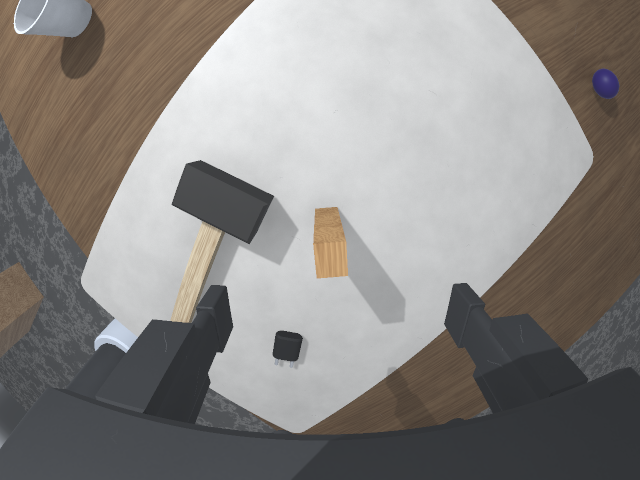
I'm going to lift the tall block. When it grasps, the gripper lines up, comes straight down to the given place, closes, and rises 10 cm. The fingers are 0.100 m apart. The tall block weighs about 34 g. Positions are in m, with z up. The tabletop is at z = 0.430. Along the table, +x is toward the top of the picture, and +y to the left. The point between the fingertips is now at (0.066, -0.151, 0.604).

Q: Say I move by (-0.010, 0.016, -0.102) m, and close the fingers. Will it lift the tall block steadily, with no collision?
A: Yes

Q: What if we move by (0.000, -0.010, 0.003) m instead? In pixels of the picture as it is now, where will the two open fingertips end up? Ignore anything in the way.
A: (250, 311) and (468, 306)

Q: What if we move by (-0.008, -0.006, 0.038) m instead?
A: (225, 380) and (490, 369)

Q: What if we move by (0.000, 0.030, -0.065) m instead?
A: (213, 253) and (366, 253)

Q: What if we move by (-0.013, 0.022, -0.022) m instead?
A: (206, 304) and (391, 306)
